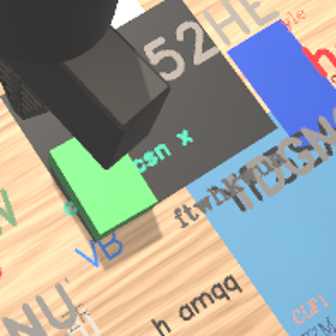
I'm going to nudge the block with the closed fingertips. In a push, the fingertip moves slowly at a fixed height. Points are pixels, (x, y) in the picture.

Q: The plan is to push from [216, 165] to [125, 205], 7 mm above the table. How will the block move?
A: It slides, and turns clockwise by about 30° (seen from above).
